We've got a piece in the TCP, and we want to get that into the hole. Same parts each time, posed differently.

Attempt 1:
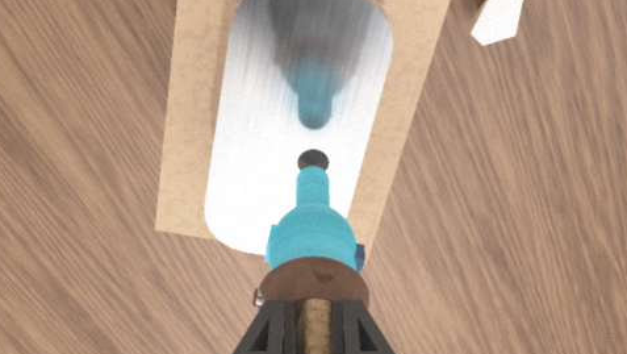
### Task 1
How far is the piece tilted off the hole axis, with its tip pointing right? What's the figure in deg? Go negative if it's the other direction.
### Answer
-0.1
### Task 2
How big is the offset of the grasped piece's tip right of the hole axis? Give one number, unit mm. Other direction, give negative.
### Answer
-0.1
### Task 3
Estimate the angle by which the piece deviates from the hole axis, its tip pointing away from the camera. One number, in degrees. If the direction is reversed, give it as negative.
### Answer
-8.1
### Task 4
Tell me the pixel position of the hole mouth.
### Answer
(313, 163)
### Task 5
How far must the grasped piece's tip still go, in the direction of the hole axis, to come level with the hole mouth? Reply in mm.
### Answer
13.0 mm

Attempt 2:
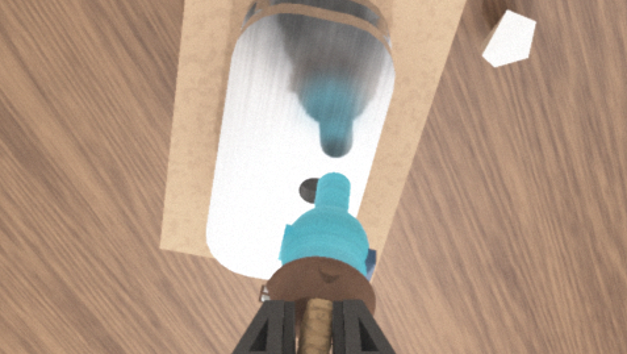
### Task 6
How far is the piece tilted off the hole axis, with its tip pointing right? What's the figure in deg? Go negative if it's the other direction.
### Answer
3.6
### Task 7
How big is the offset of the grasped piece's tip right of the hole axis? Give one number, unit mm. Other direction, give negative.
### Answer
5.1
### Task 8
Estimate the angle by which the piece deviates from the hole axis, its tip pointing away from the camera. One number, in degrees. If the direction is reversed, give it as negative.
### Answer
-6.0
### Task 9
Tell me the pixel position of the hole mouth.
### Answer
(314, 191)
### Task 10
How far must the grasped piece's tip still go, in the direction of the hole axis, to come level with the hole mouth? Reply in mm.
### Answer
8.0 mm

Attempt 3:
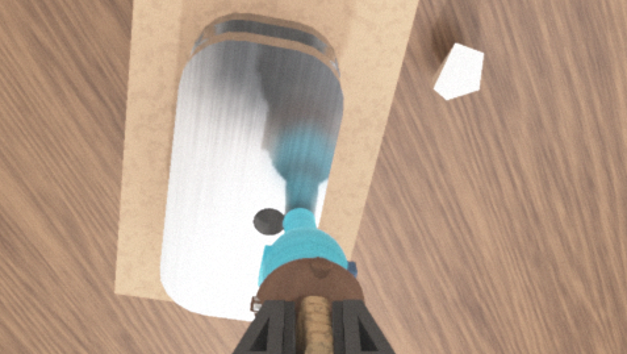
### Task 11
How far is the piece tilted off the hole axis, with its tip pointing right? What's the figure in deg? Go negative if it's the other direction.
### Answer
-2.7
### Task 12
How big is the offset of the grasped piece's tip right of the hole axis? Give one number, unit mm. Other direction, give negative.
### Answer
7.8
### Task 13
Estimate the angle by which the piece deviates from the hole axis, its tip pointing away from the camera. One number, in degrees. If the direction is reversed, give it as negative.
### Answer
3.7
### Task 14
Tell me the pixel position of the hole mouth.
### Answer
(269, 222)
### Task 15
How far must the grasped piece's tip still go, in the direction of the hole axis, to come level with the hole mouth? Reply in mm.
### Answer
1.2 mm

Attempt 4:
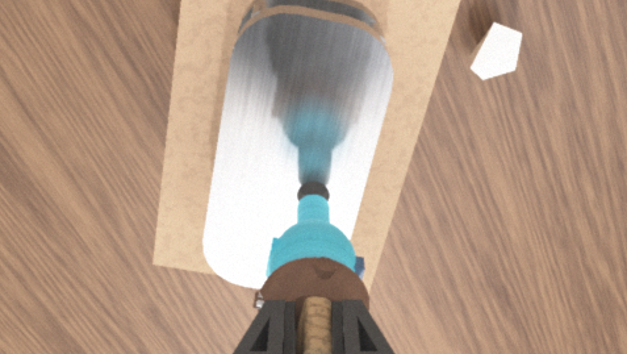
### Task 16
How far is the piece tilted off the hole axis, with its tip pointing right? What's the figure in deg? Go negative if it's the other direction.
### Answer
0.0
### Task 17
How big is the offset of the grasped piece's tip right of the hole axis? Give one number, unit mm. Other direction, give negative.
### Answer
0.0
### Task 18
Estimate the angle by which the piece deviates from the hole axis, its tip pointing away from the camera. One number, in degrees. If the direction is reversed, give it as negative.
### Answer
0.0
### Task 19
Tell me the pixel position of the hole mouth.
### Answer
(313, 195)
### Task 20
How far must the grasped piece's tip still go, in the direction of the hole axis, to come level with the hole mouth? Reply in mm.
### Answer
6.1 mm

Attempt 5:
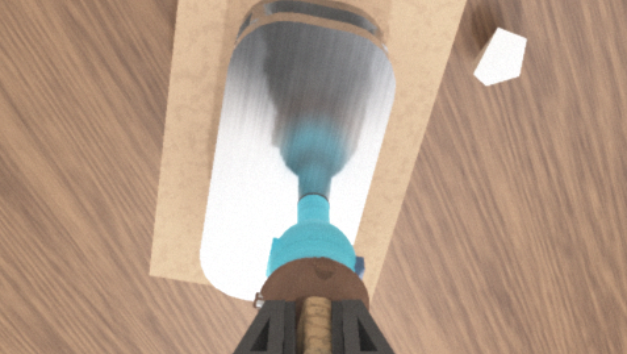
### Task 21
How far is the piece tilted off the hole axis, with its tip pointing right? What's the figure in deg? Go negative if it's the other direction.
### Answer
0.0
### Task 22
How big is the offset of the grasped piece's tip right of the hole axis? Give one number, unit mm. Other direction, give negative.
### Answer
0.0
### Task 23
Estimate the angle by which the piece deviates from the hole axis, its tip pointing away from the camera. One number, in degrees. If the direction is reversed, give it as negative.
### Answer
0.0
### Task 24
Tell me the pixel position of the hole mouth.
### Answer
(313, 207)
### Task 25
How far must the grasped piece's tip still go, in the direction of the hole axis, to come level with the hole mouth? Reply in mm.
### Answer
0.4 mm

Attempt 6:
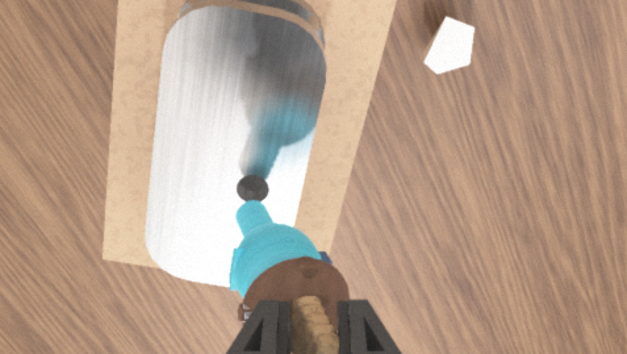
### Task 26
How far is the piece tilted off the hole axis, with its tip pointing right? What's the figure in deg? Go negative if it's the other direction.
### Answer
-17.6
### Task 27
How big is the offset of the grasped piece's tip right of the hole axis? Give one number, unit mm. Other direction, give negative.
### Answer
0.4
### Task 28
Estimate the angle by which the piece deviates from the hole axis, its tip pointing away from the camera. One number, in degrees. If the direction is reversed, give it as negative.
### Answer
3.6
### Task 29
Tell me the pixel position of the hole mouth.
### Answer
(252, 189)
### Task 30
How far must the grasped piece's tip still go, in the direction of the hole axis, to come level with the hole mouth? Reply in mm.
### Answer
9.2 mm

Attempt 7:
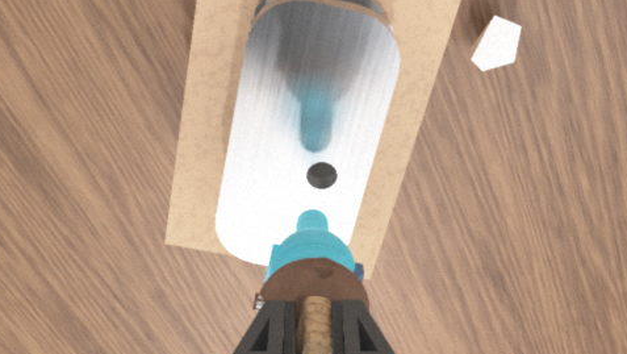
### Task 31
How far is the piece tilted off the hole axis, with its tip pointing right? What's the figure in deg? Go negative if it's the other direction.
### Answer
-0.3
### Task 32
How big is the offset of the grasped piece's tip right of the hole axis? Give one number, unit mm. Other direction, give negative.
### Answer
-2.7
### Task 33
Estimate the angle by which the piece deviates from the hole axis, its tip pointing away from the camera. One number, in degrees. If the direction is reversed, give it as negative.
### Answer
5.3
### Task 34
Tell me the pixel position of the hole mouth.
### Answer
(321, 175)
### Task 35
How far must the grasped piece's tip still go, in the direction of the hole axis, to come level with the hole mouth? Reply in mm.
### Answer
17.4 mm

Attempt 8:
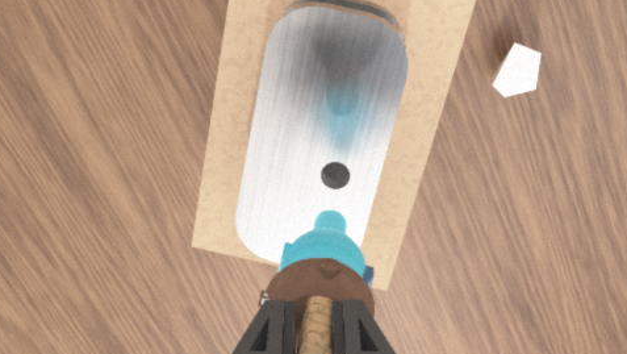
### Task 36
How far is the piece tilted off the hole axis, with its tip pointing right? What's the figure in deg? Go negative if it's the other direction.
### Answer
0.0
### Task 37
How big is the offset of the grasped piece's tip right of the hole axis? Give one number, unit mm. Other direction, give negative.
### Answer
0.6
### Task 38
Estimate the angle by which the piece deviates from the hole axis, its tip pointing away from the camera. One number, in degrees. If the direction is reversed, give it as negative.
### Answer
0.0
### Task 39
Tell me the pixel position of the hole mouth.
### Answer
(335, 175)
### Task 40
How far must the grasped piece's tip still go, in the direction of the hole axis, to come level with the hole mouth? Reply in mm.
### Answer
27.5 mm
